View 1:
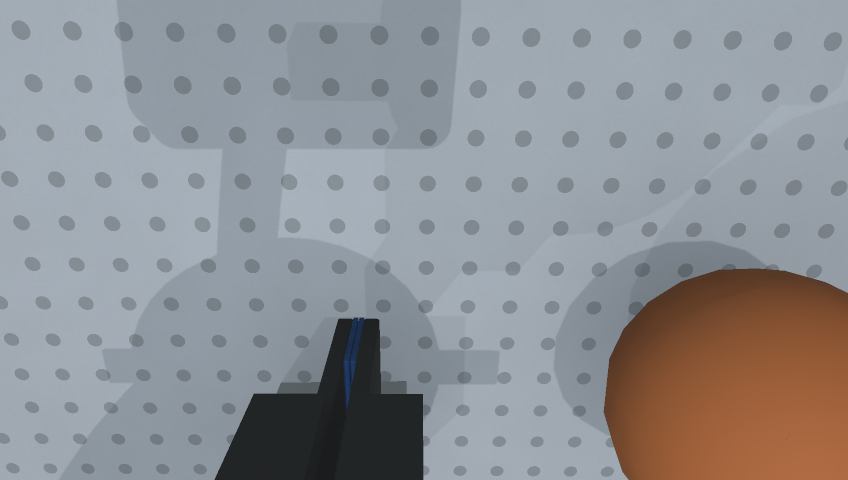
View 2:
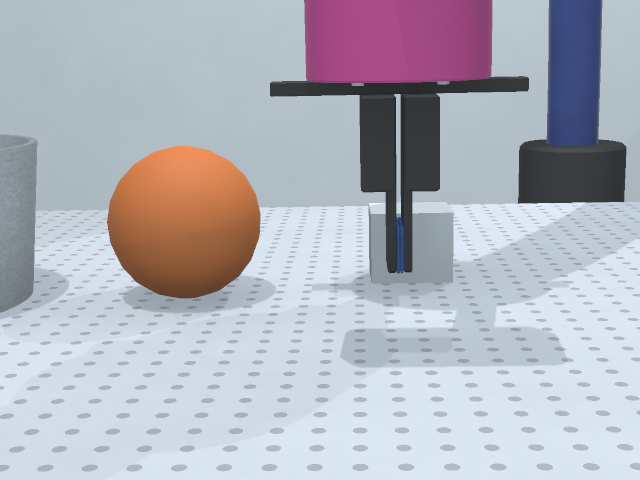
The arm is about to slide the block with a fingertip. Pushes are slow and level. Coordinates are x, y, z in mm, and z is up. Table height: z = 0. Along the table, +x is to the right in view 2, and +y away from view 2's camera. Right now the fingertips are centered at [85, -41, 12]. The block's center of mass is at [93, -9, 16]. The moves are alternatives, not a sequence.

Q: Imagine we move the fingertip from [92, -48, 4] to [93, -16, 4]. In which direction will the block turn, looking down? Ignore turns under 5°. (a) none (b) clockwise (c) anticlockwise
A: a

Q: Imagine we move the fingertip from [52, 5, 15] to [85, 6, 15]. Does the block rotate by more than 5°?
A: Yes

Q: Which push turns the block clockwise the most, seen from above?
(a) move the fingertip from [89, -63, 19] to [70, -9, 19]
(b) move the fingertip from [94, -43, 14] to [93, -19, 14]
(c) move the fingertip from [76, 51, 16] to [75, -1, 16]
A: (a)

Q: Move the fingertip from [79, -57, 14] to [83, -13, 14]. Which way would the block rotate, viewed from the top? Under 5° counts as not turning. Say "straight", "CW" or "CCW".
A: CW

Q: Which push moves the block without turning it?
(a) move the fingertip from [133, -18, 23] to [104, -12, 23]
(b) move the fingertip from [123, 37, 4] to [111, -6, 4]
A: (a)

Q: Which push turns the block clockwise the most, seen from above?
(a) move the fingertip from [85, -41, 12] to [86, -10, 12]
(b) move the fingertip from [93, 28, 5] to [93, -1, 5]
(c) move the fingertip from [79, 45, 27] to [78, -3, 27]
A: (a)

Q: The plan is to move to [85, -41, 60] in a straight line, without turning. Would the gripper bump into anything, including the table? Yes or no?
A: No
